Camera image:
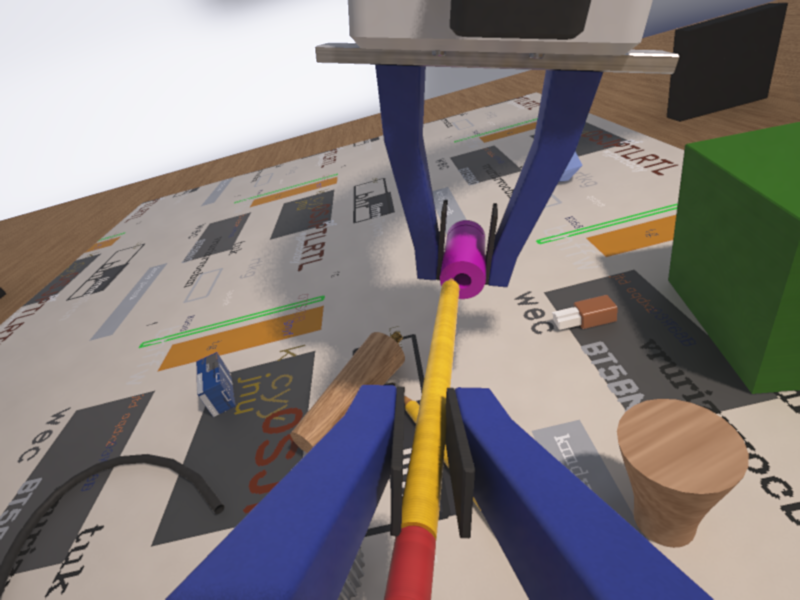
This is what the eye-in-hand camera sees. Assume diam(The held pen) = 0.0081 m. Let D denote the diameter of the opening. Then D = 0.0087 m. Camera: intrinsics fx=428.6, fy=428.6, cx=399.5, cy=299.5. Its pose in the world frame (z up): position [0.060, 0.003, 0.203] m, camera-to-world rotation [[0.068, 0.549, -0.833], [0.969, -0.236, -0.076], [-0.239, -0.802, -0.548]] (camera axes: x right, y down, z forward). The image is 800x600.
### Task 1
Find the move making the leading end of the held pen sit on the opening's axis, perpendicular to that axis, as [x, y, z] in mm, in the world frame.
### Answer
[1.1, 4.6, -2.0]
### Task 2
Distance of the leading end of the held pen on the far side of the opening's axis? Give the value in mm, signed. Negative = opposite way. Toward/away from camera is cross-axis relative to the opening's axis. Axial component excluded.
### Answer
-0.8
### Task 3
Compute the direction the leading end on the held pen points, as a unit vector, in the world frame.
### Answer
[-0.96, 0.19, -0.18]
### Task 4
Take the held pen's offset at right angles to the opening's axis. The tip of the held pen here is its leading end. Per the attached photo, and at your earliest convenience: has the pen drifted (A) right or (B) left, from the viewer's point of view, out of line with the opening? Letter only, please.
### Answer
B
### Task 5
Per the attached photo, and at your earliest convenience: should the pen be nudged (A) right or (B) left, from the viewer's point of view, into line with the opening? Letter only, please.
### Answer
A
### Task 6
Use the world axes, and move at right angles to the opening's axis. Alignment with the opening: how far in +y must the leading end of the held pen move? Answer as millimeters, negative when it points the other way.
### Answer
4.6
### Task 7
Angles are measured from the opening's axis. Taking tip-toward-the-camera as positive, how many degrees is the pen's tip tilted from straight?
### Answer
-10 degrees
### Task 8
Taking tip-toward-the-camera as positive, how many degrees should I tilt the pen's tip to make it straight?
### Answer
10 degrees
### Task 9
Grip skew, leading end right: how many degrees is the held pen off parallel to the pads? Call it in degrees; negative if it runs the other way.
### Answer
8
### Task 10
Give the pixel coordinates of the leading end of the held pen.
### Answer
(451, 278)
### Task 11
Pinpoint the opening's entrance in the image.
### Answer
(462, 280)
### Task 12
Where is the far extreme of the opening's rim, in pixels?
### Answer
(461, 288)
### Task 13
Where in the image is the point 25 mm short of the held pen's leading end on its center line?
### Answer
(448, 301)
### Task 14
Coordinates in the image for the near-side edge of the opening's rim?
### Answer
(463, 273)
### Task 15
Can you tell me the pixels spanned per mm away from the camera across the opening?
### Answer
1.8
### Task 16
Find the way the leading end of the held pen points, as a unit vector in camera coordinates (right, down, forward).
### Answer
[0.16, -0.43, 0.89]
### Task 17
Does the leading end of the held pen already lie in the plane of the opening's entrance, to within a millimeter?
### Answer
Yes
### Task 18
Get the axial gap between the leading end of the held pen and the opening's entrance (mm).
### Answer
0.2
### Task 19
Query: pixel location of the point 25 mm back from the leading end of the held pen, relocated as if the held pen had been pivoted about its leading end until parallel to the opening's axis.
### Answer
(447, 309)
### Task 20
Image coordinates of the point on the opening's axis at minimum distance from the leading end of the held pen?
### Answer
(462, 281)
